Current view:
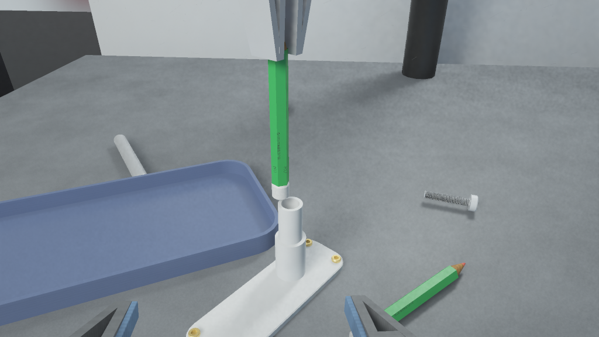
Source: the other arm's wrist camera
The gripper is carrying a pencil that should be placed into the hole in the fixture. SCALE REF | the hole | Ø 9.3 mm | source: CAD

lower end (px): [280, 196]
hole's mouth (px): [290, 203]
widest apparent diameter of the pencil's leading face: 13 px
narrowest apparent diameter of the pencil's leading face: 8 px
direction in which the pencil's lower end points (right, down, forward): [-0.01, 0.87, 0.50]
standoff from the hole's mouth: 2.1 mm
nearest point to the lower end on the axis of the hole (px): [290, 200]
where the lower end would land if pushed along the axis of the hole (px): [280, 199]
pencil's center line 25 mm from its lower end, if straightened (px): [279, 152]
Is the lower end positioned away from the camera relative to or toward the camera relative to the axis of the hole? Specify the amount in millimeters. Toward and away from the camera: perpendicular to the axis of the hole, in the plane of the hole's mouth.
3.5 mm away
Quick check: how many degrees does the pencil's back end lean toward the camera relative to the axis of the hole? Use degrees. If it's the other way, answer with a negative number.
0
